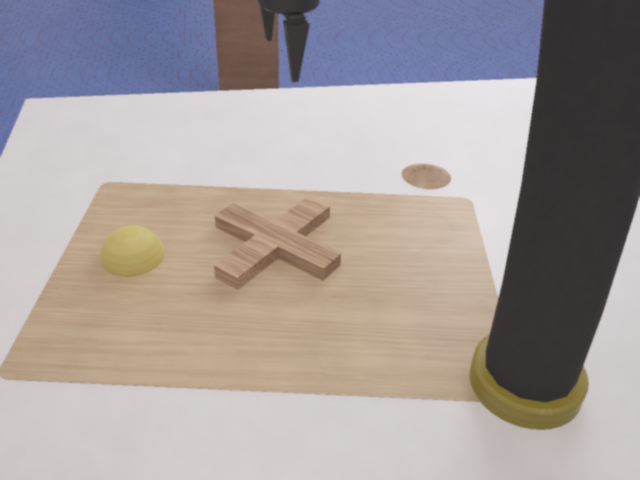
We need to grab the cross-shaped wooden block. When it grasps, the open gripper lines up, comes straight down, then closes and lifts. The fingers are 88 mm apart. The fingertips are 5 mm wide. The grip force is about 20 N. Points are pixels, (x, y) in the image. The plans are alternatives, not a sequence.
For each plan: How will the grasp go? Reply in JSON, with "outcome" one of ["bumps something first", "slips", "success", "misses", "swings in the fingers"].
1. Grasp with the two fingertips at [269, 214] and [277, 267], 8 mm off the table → {"outcome": "success"}
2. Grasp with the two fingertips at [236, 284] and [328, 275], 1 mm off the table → {"outcome": "bumps something first"}
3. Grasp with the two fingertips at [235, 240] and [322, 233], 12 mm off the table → {"outcome": "success"}
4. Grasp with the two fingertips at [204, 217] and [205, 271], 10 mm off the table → {"outcome": "misses"}
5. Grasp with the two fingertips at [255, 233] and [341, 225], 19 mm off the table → {"outcome": "misses"}
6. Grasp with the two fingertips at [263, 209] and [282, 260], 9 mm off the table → {"outcome": "success"}
